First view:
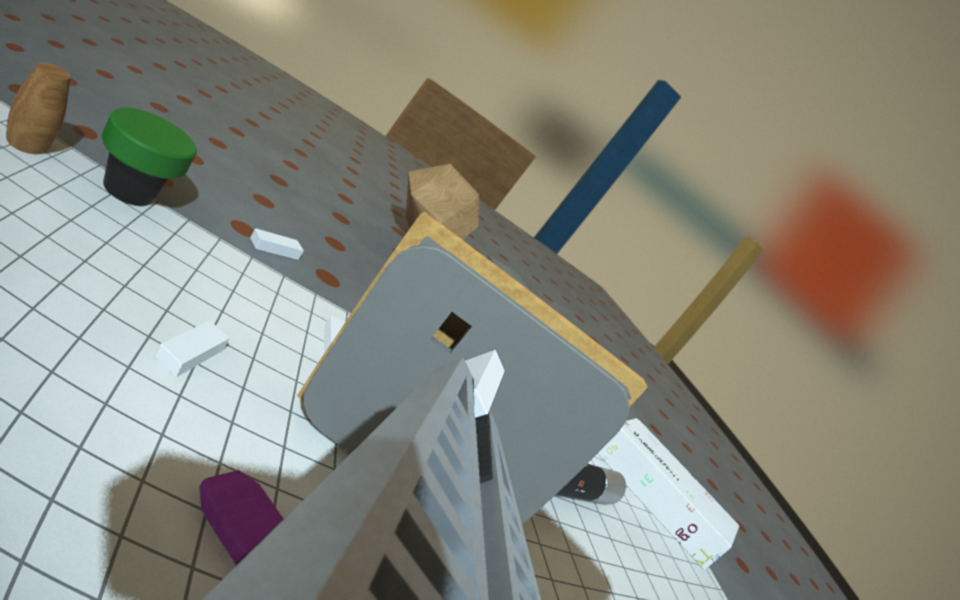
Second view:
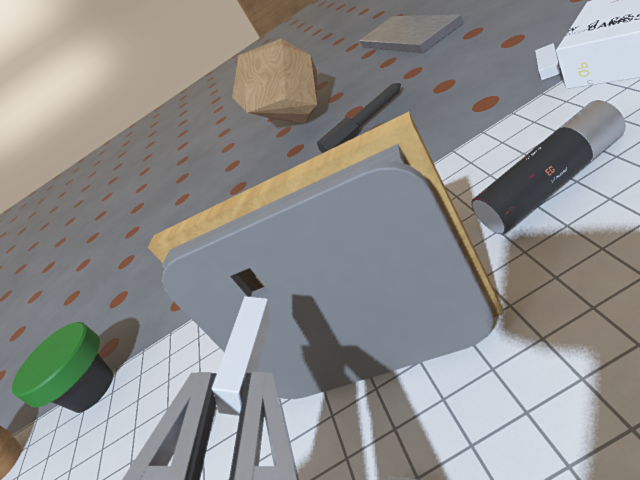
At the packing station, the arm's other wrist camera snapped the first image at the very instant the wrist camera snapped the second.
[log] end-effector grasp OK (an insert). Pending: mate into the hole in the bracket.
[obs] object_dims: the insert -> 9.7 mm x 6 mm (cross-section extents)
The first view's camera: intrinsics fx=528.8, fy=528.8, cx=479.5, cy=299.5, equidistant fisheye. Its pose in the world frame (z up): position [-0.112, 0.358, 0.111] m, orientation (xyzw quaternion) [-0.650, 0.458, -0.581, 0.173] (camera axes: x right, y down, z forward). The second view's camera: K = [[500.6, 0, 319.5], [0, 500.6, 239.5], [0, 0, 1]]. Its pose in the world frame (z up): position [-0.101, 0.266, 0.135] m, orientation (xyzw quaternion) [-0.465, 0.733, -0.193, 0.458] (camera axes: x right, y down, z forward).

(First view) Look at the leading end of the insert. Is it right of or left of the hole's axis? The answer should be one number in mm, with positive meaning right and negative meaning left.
+11.0
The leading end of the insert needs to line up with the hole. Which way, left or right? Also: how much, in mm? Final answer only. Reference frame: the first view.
Left, 11.0 mm
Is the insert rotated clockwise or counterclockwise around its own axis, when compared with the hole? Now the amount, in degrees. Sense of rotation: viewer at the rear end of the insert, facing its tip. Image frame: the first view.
Clockwise, 29°
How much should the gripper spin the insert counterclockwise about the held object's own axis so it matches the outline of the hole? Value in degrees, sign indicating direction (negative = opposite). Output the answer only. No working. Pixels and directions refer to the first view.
+29
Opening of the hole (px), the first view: (450, 333)
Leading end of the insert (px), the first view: (482, 366)
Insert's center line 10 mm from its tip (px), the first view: (475, 379)
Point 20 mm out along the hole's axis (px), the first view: (439, 358)
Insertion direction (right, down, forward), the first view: [0.09, -0.26, 0.96]
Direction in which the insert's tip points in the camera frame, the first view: [0.17, -0.20, 0.96]
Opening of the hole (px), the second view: (250, 284)
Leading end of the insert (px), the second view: (257, 309)
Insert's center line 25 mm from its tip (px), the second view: (231, 393)
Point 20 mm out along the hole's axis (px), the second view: (238, 334)
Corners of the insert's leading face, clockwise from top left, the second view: (244, 295), (267, 298), (270, 323), (248, 321)
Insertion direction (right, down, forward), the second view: [0.05, -0.60, 0.79]
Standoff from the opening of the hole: 19.8 mm
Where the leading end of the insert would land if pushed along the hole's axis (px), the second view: (268, 261)
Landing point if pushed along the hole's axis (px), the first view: (488, 340)
